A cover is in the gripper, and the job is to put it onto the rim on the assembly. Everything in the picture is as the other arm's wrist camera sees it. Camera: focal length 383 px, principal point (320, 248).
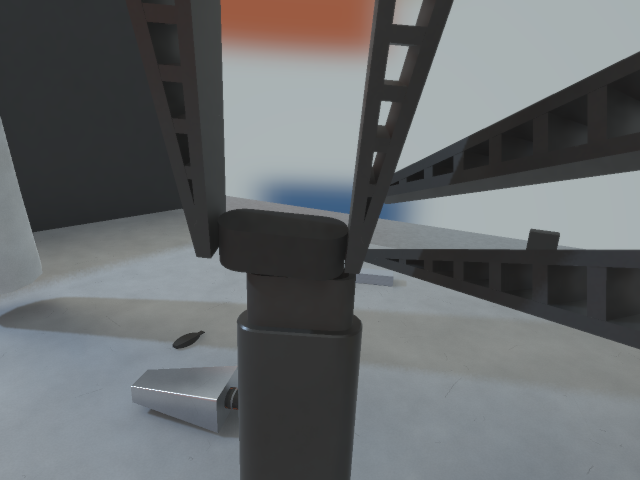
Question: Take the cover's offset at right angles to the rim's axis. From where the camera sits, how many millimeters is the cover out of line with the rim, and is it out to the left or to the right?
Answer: 6.1 mm, to the left
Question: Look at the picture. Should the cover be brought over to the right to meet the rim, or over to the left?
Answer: right
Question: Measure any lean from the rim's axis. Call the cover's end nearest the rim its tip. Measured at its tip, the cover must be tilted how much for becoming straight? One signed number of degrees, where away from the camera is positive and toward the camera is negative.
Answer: -12°
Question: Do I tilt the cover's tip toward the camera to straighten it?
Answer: Yes.
